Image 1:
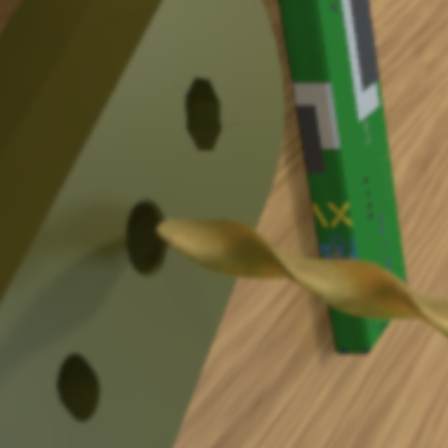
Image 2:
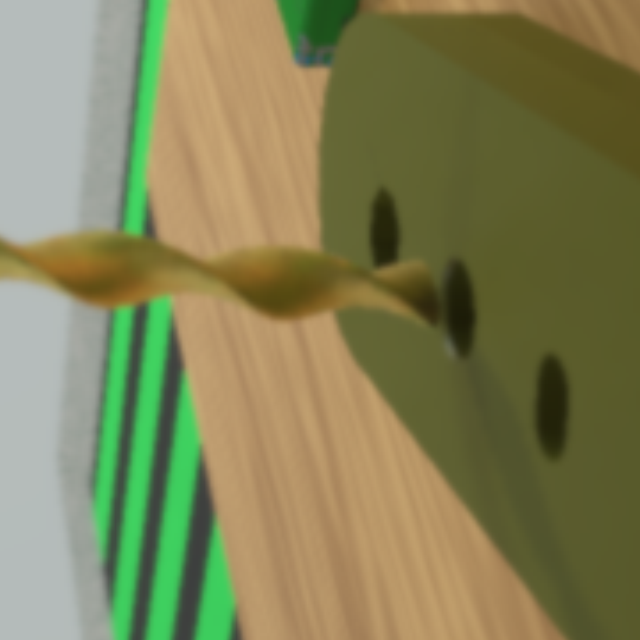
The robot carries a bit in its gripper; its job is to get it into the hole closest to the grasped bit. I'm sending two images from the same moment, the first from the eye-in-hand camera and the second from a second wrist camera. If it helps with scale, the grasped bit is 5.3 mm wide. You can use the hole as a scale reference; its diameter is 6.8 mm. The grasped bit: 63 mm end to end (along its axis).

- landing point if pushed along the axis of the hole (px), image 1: (155, 229)
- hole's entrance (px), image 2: (456, 310)

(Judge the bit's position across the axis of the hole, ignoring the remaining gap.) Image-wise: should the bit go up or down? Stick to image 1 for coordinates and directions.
Down

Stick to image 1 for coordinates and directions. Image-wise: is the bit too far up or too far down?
Too far up
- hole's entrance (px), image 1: (147, 238)
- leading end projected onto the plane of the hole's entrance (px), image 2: (449, 294)

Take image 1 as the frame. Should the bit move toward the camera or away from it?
toward
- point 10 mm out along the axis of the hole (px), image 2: (314, 310)
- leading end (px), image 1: (172, 229)
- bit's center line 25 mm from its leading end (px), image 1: (417, 305)
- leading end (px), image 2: (426, 294)

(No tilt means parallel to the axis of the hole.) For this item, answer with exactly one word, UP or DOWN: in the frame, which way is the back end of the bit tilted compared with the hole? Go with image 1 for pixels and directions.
DOWN
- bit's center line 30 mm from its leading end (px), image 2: (36, 264)
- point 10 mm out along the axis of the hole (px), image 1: (252, 238)

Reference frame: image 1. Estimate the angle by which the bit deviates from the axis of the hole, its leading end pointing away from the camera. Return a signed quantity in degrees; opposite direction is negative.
3

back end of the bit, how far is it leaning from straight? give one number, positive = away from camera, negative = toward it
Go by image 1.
-3°

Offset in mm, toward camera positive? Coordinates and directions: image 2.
-1.4 mm
